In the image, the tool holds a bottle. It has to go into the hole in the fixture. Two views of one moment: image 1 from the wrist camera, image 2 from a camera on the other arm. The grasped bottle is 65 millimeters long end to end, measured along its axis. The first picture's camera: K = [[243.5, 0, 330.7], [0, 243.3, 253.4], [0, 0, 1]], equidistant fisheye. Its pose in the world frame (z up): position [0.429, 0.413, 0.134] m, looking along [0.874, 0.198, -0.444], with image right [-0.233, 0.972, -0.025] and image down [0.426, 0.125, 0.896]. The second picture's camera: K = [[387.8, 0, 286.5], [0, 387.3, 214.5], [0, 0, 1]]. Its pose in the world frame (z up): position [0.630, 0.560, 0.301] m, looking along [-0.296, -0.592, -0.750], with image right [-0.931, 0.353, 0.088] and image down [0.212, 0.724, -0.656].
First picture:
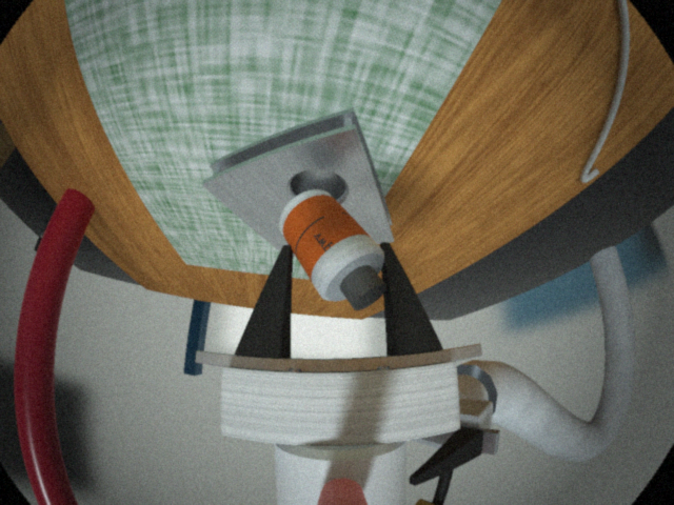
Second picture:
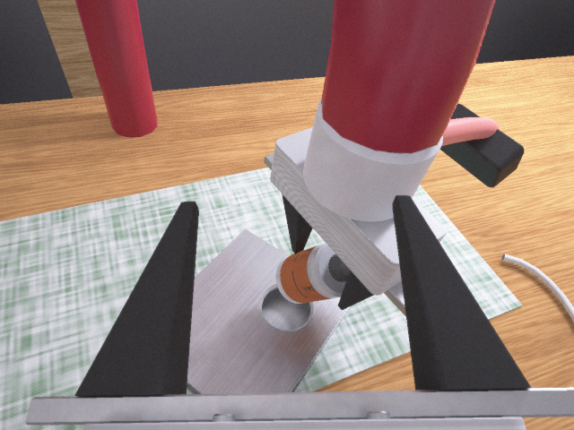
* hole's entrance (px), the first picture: (317, 191)
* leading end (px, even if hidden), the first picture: (306, 214)
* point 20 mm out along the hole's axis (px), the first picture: (315, 214)
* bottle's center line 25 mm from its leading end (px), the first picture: (327, 241)
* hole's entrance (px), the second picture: (286, 305)
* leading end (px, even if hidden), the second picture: (295, 279)
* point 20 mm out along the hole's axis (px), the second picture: (288, 293)
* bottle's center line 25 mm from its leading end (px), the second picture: (314, 274)
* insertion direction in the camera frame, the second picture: [-0.09, 0.66, 0.75]
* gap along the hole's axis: 26 mm
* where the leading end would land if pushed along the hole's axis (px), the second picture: (292, 296)
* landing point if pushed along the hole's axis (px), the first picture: (309, 182)
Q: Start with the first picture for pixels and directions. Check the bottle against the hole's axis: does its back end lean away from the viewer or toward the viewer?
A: toward
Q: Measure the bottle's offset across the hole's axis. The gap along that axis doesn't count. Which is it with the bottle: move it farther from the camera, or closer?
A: Move it farther from the camera, 8 mm.
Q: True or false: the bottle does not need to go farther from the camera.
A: False
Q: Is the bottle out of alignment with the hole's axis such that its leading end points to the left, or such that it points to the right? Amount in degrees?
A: 30° left
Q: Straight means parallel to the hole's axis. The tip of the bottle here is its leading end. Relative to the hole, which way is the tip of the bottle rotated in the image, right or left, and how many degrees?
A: Left, 30 degrees
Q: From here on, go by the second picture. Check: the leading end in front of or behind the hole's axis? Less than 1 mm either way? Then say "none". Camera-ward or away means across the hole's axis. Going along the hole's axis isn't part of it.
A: behind
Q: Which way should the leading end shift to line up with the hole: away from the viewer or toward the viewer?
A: toward
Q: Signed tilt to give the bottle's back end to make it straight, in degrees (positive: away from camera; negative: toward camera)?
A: +16°
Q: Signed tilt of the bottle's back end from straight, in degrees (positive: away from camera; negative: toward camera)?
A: -16°
